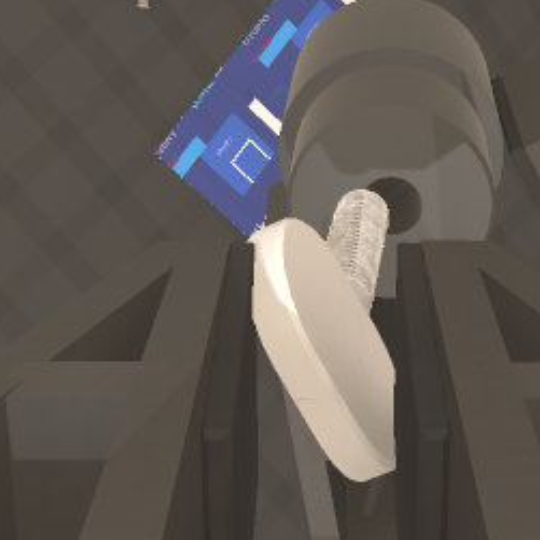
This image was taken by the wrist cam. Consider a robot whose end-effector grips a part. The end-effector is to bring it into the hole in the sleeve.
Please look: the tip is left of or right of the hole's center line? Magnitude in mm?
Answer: Left, 2.1 mm
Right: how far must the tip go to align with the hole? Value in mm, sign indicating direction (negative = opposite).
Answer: 2.1
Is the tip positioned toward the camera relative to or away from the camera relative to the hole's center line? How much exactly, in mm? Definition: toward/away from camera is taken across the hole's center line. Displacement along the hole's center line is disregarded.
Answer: Toward, 2.2 mm
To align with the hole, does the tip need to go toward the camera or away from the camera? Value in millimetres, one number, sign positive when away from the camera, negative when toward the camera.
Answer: 2.2
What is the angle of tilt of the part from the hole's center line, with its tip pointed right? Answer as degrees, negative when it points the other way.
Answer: 5
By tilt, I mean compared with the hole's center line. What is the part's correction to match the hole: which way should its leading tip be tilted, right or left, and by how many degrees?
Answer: Left, 5 degrees
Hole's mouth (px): (390, 206)
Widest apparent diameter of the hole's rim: 63 px
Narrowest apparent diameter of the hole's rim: 58 px
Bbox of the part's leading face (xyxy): [335, 187, 389, 238]
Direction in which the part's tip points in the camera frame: [0.12, -0.28, 0.95]
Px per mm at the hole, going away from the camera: 11.7
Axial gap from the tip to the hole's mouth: 6.2 mm
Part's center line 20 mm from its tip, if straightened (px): (355, 361)
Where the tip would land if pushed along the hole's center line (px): (364, 179)
